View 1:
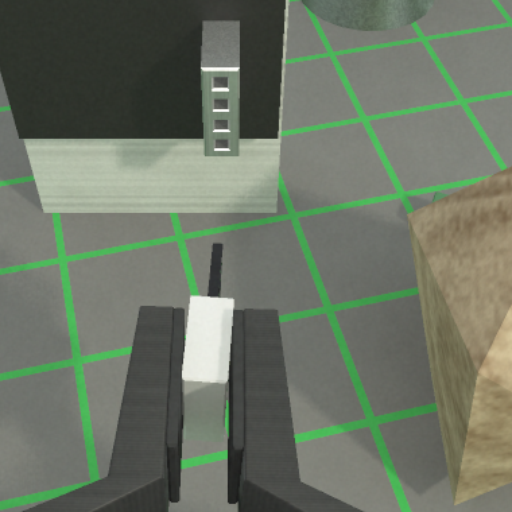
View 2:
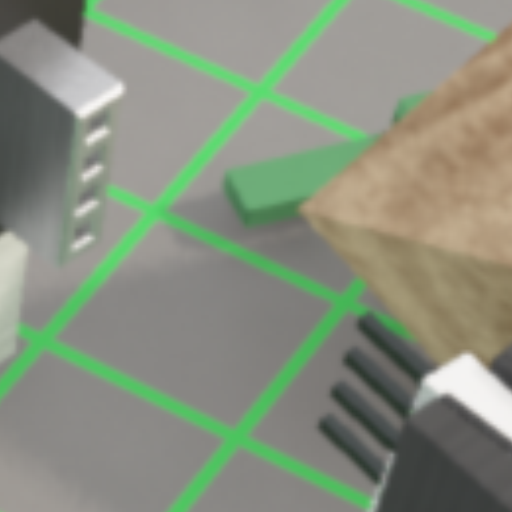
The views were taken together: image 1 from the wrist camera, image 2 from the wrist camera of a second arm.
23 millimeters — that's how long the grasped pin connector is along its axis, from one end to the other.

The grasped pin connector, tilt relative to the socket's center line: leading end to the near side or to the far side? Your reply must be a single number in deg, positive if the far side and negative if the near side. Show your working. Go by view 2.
Leading end at (342, 370)
10 mm back along its center line: (410, 433)
If it were straight, that would be at (416, 426)
The difference has a component of 0.4 px to the far side
At about 3.41 px/mm, that's 0.4 / 3.41 = 0.1 mm
Its rear end leans asin(0.1 / 10) = 1° that way, so its leading end points to the near side
=> -1
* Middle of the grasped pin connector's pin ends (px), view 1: (216, 273)
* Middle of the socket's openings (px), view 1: (221, 115)
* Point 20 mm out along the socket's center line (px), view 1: (219, 196)
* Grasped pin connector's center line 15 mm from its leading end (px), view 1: (208, 359)
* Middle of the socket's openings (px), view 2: (91, 181)
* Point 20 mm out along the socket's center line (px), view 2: (226, 283)
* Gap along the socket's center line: 36.5 mm
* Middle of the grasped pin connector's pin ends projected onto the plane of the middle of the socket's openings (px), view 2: (90, 178)
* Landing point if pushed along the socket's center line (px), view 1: (220, 114)
